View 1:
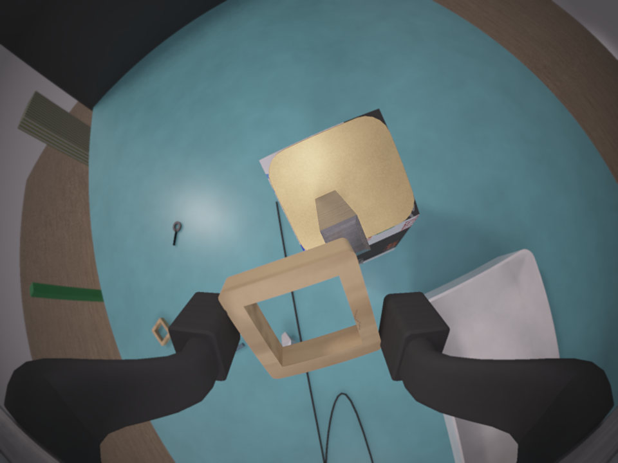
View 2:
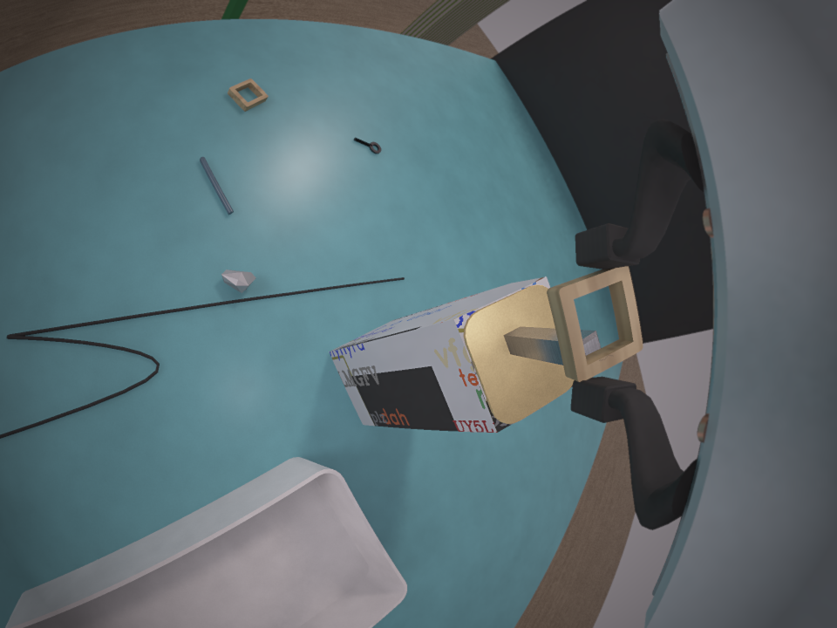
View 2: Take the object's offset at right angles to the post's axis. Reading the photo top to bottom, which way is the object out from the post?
Toward the top
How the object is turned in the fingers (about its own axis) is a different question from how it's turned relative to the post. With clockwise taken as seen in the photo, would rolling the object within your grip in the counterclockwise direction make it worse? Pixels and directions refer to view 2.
Yes
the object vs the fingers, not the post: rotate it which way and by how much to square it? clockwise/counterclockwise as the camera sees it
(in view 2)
clockwise, 20°
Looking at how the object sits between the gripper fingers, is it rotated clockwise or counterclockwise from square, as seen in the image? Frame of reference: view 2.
Counterclockwise
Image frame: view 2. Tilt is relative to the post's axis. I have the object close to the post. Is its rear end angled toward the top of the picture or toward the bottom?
Bottom
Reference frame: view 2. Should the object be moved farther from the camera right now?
Yes
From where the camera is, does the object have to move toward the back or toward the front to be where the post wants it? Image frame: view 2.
back
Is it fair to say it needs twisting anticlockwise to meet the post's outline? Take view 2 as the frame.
Yes
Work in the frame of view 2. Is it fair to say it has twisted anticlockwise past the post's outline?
No
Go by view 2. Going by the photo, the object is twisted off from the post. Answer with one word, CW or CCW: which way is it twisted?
CW
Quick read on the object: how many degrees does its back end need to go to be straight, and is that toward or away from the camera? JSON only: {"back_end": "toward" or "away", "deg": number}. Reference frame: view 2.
{"back_end": "away", "deg": 4}
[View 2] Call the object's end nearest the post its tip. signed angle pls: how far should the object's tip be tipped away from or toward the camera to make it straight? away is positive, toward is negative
-4°
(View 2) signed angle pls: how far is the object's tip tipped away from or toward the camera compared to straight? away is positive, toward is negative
+4°
